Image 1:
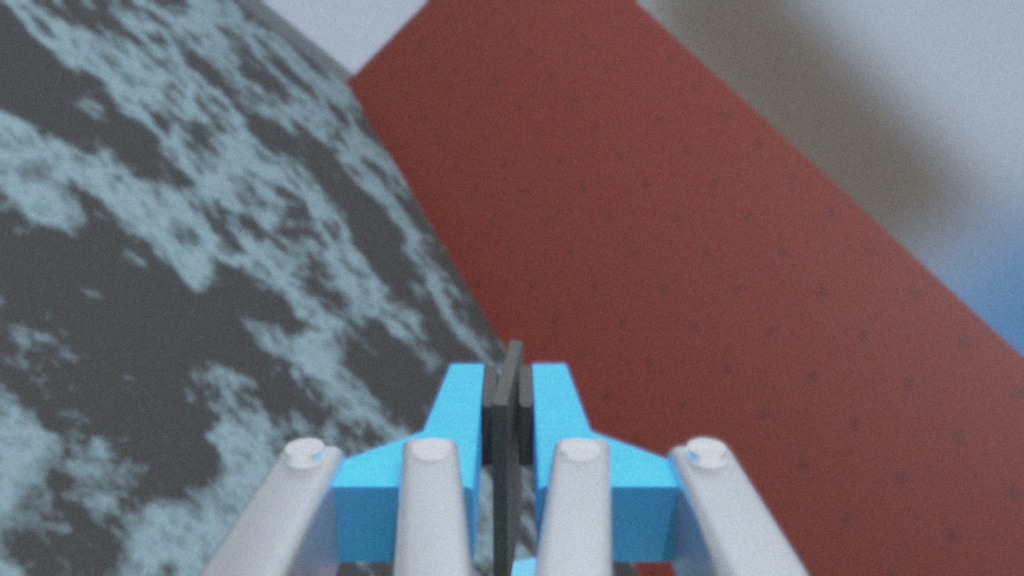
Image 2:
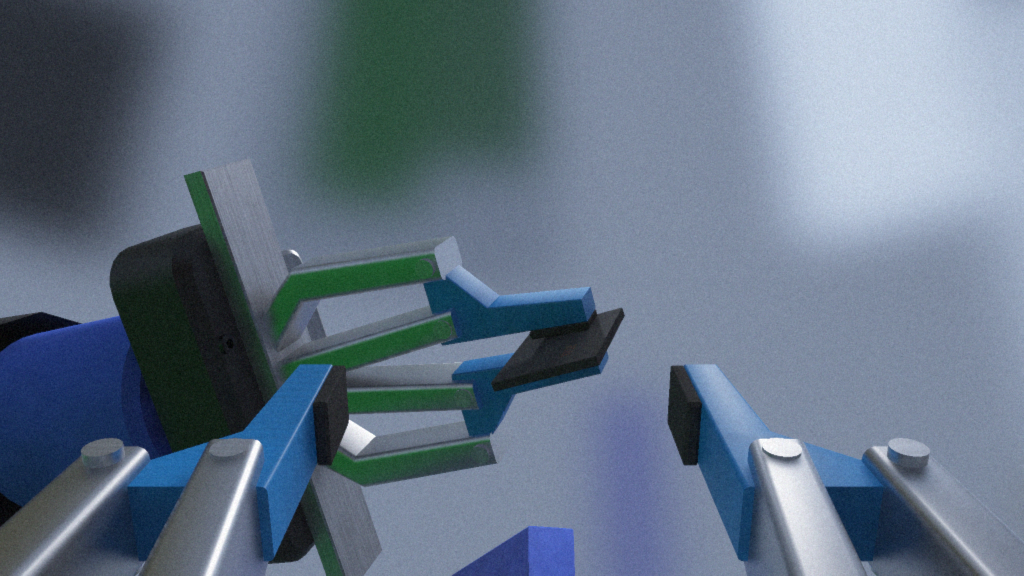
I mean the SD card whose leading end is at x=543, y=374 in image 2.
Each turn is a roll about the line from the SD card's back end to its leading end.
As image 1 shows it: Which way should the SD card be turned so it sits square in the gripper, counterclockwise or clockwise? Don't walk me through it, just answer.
Counterclockwise
